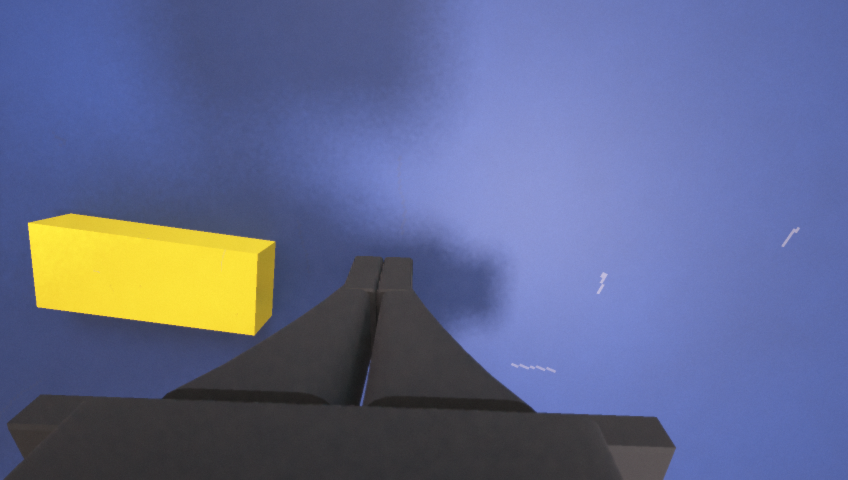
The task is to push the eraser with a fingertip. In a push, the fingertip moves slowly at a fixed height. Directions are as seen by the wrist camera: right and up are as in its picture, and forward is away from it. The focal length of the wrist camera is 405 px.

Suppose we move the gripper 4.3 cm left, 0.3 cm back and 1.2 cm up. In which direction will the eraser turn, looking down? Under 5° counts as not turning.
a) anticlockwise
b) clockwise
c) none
a
